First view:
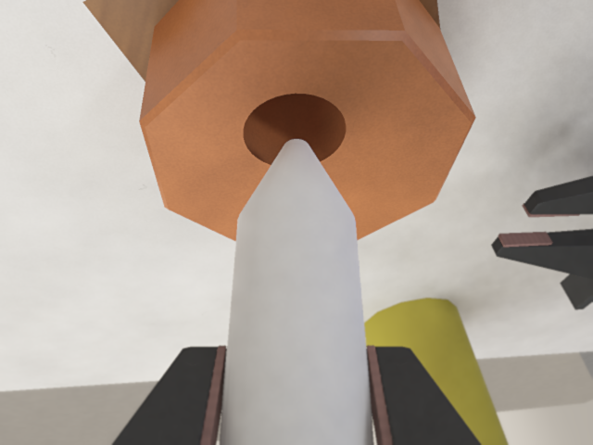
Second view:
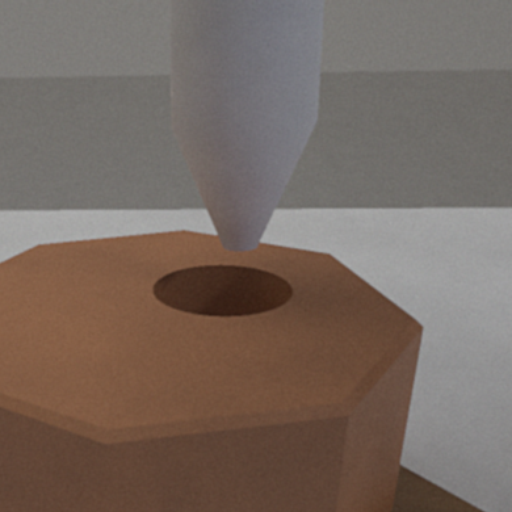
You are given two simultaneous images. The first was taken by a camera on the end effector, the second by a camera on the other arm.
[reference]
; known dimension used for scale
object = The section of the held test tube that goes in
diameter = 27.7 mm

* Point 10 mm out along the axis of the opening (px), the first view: (297, 160)
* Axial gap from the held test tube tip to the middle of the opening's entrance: 8.9 mm
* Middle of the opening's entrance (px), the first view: (294, 134)
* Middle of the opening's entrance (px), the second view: (221, 288)
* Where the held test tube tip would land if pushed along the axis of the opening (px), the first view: (294, 124)
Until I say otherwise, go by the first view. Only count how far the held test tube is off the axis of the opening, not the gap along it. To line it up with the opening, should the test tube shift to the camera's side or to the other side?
the other side
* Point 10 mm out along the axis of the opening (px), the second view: (223, 243)
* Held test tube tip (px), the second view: (240, 246)
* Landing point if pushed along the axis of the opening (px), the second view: (237, 286)
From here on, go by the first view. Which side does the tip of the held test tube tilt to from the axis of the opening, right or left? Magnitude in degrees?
4° right
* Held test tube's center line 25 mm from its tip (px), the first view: (296, 227)
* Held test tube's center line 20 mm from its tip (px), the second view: (242, 148)
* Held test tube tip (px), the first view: (296, 148)
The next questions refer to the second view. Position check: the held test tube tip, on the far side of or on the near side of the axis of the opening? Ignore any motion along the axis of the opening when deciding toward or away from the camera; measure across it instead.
Far side
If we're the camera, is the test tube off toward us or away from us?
away from us
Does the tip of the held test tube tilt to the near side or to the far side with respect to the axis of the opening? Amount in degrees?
4° to the near side
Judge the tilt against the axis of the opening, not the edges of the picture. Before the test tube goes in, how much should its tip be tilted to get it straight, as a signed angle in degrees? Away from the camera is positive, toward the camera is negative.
+4°
